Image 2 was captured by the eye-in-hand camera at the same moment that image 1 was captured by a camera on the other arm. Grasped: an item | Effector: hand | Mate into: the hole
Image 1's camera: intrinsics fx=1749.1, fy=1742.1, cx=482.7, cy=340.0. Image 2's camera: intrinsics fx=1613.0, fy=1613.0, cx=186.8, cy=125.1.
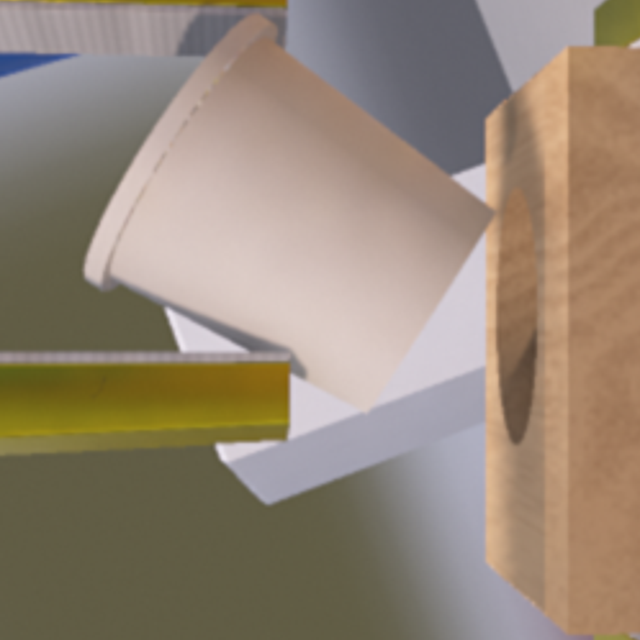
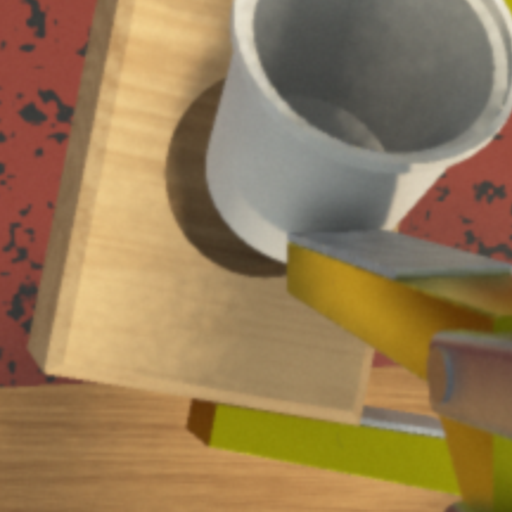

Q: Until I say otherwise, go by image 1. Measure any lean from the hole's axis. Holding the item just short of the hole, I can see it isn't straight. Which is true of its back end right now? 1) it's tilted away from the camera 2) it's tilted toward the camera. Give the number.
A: 1
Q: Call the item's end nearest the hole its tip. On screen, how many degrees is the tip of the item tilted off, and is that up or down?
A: 33°, down
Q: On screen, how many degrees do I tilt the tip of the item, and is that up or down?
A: 33°, up
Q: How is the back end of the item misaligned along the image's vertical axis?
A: Tilted up
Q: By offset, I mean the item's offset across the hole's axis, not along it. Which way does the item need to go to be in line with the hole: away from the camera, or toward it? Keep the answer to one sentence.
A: It needs to go away from the camera.
